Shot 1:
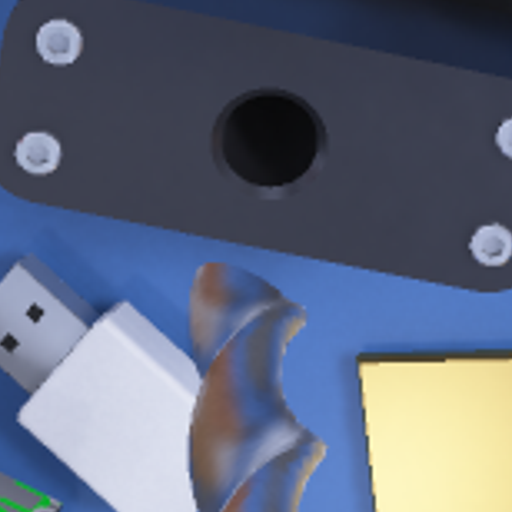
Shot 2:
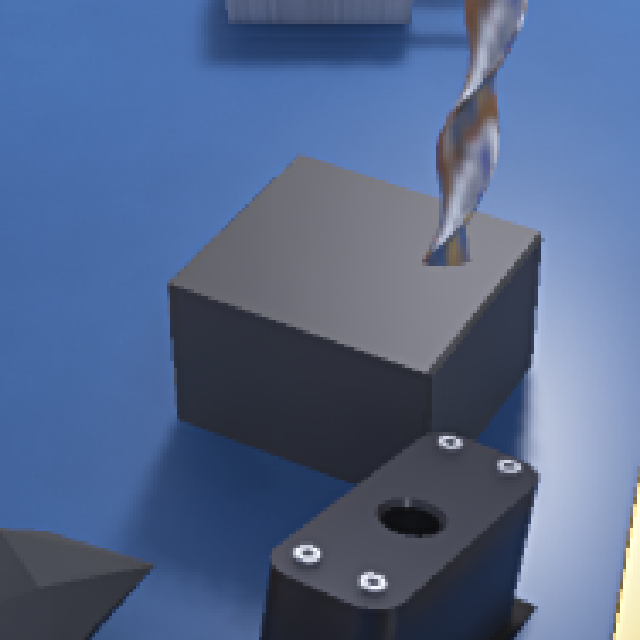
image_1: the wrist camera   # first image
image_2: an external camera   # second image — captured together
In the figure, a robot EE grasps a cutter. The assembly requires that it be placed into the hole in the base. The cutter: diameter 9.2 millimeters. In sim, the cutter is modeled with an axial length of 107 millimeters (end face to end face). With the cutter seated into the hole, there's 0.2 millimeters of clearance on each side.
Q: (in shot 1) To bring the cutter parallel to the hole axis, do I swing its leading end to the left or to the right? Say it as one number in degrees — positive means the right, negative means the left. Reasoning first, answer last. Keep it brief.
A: Leading end at (246, 298)
30 mm back along its center line: (258, 468)
If it were straight, that would be at (223, 469)
The difference has a component of 34.4 px to the right
At about 15.39 px/mm, that's 34.4 / 15.39 = 2.2 mm
Its rear end leans asin(2.2 / 30) = 4° that way, so its leading end points to the left
Answer: 4
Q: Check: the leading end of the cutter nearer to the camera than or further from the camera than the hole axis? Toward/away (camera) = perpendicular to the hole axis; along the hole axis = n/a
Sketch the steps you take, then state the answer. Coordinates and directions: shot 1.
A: Shot 1: leading end at (246, 298), hole at (269, 144)
Shot 2: leading end at (446, 260), hole at (411, 517)
Let g be the gap along the axis, d the offset away from shot 1's camera, and s the offset to the right in shot 1
s ≈ -0.2 mm
In shot 1 it looks 12.2 mm out along the axis: 0.3 g + 0.95 d = 12.2
In shot 2 it looks 38.8 mm out along the axis: 0.86 g - 0.17 d + 0.49 s = 38.8
Solving: g = 45.0 mm, d = -1.4 mm
Answer: Nearer
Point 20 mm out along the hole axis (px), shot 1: (260, 211)
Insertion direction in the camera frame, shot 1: [-0.03, -0.26, 0.96]
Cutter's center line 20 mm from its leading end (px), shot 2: (470, 134)
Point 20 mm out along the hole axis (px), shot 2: (430, 408)
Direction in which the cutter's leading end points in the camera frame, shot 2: [-0.20, 0.91, 0.36]
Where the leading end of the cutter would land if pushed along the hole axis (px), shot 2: (402, 514)
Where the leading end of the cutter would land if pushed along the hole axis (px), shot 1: (268, 128)
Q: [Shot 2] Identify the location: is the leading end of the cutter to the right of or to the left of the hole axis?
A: Left
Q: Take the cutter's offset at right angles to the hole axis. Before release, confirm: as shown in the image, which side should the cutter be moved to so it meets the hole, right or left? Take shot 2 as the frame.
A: Right
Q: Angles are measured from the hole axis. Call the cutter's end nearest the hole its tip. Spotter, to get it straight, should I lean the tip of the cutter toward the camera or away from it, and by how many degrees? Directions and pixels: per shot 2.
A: Away from the camera, 4°
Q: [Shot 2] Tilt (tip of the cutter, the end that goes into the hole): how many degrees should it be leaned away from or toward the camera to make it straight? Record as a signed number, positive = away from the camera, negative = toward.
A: 4°
